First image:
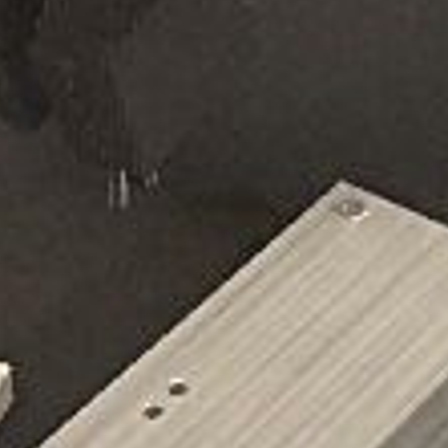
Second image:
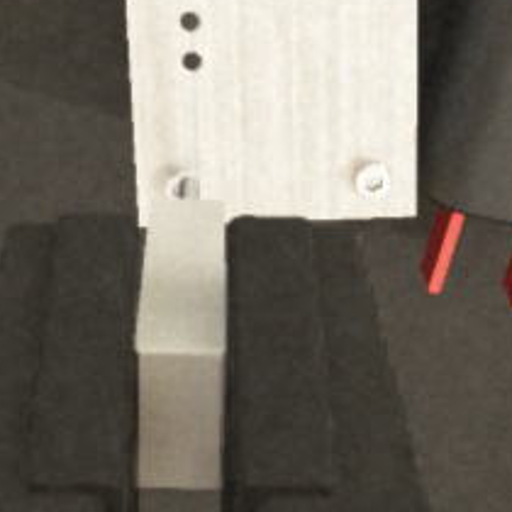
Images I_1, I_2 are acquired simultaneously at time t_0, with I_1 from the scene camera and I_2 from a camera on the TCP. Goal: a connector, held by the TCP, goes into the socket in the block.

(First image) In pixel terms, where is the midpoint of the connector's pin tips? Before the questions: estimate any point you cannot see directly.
(134, 191)

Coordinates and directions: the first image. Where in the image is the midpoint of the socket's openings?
(165, 398)

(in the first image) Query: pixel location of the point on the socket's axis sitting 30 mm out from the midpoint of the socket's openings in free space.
(151, 212)

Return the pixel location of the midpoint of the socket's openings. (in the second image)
(190, 42)

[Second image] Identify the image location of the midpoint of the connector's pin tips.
(188, 210)

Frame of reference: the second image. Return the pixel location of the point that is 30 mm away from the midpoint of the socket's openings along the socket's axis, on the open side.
(190, 159)

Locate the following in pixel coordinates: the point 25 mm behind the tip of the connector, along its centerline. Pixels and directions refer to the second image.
(180, 393)

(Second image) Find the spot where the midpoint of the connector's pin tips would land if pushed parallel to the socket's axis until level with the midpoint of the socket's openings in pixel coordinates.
(189, 63)

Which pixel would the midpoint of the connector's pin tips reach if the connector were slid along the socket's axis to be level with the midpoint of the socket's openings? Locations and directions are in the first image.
(150, 410)

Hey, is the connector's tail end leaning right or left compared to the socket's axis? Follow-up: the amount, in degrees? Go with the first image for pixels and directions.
left, 1 degree

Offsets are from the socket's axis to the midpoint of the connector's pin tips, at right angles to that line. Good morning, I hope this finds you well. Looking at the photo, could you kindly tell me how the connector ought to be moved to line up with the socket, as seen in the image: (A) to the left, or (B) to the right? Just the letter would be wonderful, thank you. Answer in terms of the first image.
B

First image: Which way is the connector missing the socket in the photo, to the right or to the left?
It's missing it to the left.

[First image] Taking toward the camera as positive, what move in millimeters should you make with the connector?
-2 mm

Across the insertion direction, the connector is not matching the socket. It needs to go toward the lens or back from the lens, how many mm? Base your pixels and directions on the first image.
Back from the lens, 2 mm.

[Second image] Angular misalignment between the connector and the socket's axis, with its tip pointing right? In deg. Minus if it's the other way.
1
